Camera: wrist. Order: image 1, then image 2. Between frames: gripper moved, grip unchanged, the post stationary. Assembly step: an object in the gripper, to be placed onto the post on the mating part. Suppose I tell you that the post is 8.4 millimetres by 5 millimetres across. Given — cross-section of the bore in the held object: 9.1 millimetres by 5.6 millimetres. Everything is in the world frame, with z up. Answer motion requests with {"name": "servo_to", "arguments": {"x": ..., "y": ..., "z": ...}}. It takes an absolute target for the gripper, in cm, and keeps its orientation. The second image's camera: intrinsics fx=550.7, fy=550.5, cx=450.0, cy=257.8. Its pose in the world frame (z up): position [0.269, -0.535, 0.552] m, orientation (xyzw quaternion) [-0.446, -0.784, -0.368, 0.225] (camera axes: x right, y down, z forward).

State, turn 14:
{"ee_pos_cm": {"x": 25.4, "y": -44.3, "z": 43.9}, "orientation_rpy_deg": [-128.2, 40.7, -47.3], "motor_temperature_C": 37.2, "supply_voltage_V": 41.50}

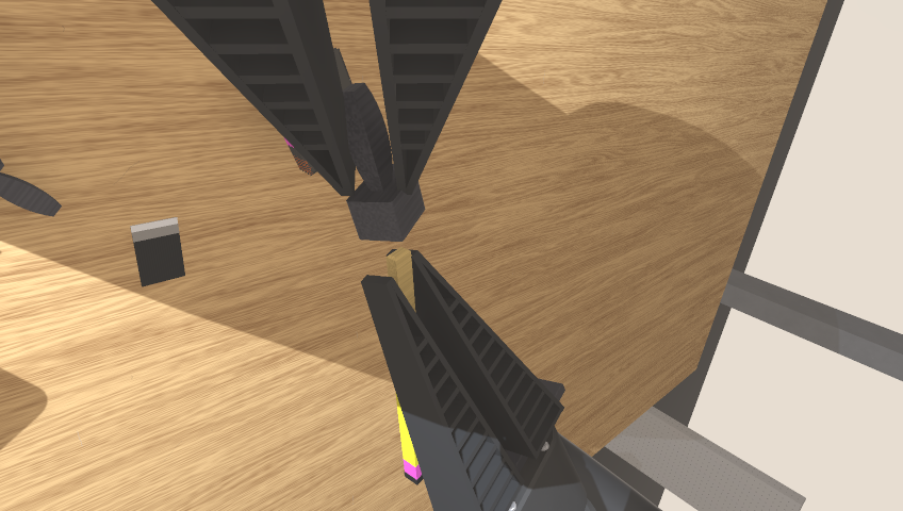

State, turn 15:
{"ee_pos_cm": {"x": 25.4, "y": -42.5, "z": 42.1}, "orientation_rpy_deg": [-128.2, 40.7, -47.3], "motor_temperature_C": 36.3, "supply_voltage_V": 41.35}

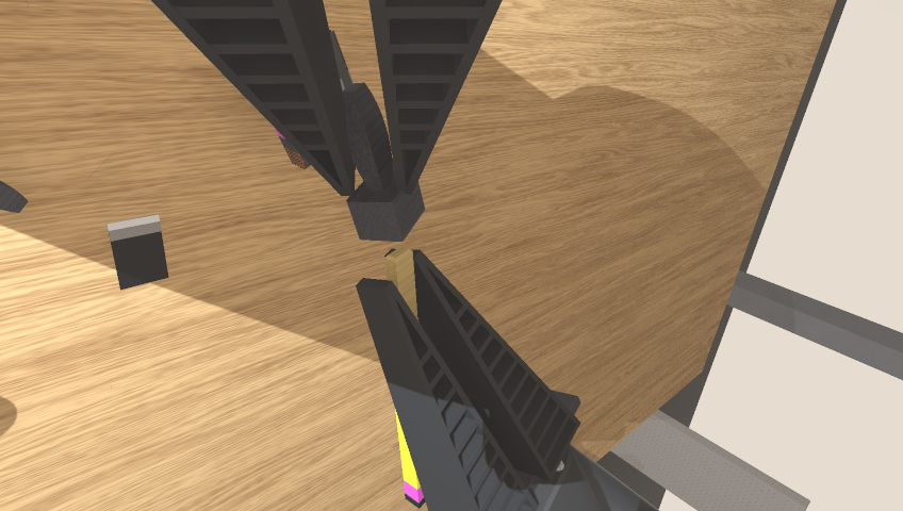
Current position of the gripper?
{"x": 25.4, "y": -42.5, "z": 42.1}
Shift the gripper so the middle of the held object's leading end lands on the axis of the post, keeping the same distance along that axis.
{"name": "servo_to", "arguments": {"x": 25.4, "y": -42.5, "z": 42.2}}
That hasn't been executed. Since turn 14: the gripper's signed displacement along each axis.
{"x": 0.0, "y": 1.8, "z": -1.8}
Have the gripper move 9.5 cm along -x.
{"name": "servo_to", "arguments": {"x": 15.9, "y": -42.5, "z": 42.1}}
